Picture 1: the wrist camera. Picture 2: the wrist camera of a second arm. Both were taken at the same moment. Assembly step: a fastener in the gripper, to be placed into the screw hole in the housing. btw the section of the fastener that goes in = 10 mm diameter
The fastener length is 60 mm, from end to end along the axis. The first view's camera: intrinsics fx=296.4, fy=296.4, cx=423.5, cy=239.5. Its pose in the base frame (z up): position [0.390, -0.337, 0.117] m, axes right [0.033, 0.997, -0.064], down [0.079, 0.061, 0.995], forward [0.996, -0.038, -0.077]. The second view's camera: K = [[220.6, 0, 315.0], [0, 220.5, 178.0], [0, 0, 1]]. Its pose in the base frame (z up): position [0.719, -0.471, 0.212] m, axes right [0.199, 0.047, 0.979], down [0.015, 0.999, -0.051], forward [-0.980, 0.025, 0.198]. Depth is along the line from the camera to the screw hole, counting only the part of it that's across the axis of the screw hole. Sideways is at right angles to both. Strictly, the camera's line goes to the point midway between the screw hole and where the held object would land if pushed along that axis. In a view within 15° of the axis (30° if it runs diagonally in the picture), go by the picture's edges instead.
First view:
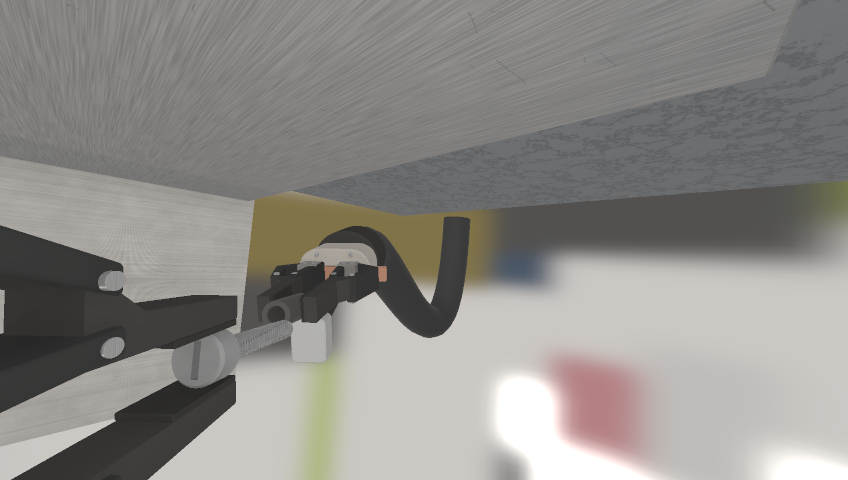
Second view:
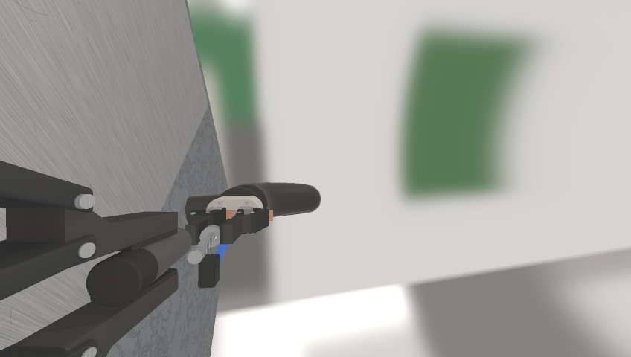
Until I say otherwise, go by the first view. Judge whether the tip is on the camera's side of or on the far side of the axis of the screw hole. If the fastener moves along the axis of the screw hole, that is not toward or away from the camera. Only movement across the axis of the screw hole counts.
camera's side
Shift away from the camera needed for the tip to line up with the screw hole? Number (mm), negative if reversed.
+15.6
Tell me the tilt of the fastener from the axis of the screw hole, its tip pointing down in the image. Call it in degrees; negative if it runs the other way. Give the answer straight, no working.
+4
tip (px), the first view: [284, 328]
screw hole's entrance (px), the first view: [275, 315]
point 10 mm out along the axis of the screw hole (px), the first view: [266, 318]
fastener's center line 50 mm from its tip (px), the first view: [218, 352]
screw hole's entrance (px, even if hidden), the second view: [175, 242]
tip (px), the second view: [194, 257]
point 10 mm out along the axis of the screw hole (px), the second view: [182, 237]
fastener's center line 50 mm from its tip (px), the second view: [210, 237]
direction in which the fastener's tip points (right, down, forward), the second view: [0.24, 0.02, -0.97]
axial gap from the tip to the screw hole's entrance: 23.9 mm
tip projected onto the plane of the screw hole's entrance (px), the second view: [179, 272]
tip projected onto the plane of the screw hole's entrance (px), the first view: [303, 319]
